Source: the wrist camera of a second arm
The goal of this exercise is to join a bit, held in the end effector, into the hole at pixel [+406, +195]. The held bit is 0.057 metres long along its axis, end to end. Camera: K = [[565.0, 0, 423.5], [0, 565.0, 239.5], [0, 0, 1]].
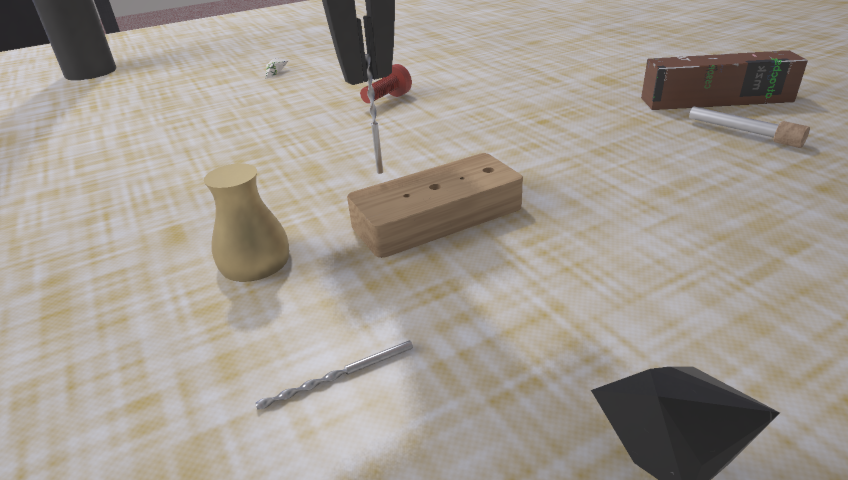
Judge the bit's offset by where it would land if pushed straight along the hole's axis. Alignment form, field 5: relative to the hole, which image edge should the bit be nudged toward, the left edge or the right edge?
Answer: Right edge
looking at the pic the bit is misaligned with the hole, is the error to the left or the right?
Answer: to the left
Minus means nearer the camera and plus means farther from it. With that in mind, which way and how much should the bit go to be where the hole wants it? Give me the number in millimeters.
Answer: -16.1 mm
